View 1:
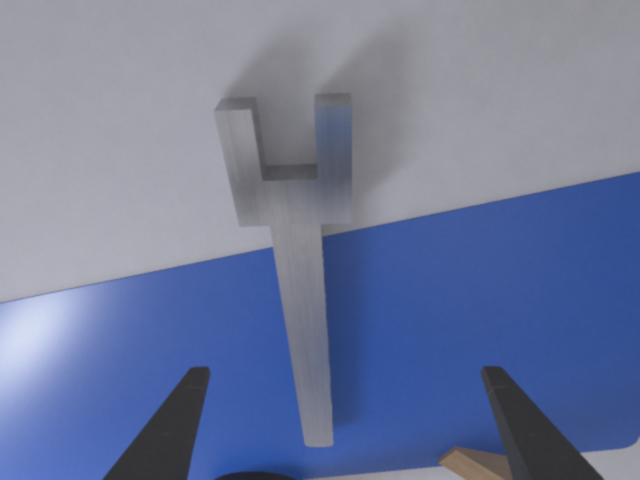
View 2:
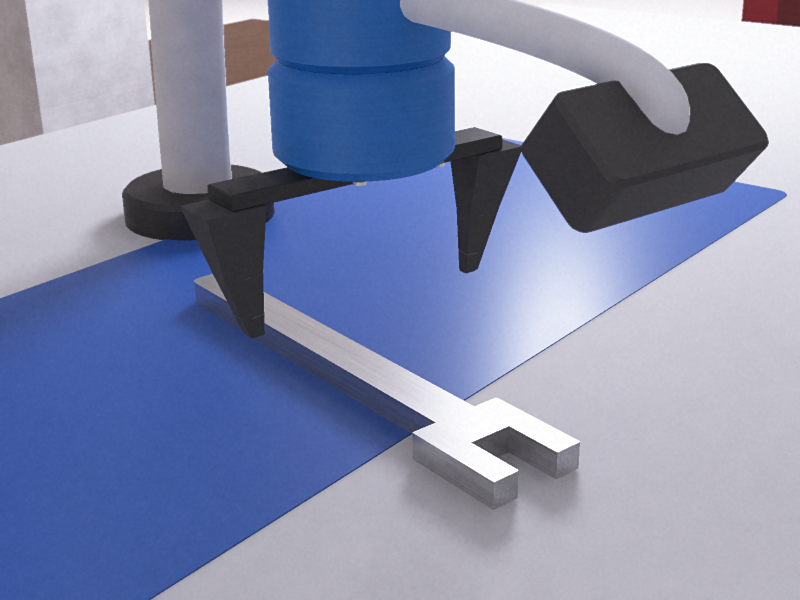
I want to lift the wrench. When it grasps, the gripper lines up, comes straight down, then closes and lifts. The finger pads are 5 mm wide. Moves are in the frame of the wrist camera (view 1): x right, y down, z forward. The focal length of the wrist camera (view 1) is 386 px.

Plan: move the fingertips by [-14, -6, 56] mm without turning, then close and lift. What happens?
It's held firmly, and lifts cleanly.

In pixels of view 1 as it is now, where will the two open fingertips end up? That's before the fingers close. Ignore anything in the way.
[213, 319] and [405, 318]

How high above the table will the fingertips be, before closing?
6 mm
